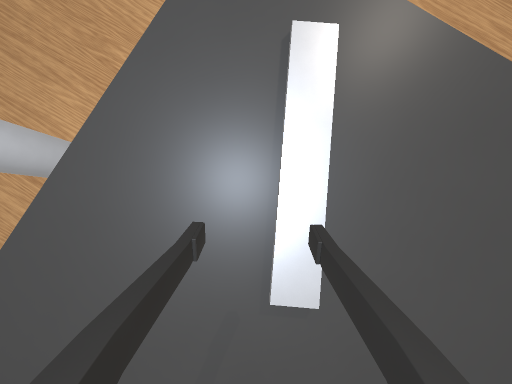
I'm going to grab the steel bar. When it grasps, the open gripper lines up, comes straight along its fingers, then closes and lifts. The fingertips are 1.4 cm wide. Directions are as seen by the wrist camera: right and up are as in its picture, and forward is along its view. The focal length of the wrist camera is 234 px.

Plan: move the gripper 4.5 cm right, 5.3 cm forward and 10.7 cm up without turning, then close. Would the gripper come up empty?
Yes

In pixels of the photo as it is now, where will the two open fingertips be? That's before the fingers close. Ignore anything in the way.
[270, 97] and [346, 99]

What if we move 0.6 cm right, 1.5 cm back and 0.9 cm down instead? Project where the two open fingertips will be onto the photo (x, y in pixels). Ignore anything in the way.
[210, 251] and [325, 254]

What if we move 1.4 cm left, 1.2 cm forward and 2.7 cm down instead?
[188, 268] and [284, 271]
